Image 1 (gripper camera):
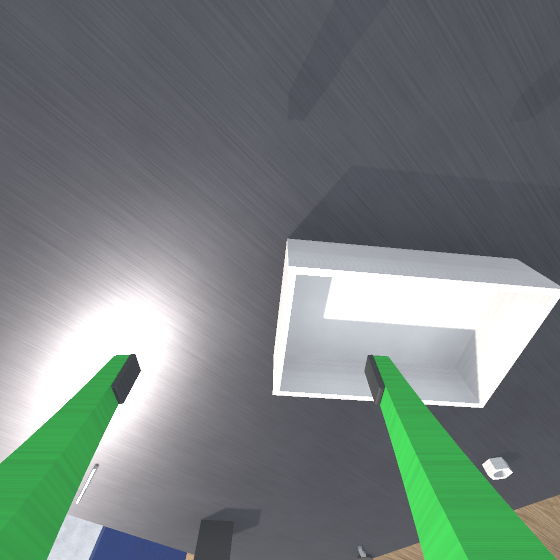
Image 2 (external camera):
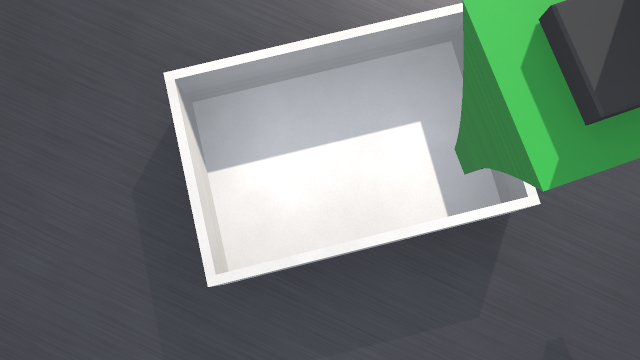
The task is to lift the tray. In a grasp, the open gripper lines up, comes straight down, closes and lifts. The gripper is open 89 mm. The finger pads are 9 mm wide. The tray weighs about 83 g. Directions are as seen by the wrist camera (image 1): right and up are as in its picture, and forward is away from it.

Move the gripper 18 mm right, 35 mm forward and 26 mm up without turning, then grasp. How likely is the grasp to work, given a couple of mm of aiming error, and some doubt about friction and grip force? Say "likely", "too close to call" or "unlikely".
likely

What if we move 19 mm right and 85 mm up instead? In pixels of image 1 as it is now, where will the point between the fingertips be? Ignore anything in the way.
[301, 145]

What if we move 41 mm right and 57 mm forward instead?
[331, 334]

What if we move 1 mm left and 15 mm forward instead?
[254, 352]

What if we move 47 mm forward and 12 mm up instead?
[260, 316]

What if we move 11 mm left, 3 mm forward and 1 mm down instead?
[227, 361]

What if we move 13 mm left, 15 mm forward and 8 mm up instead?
[226, 334]

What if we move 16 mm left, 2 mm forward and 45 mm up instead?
[213, 248]
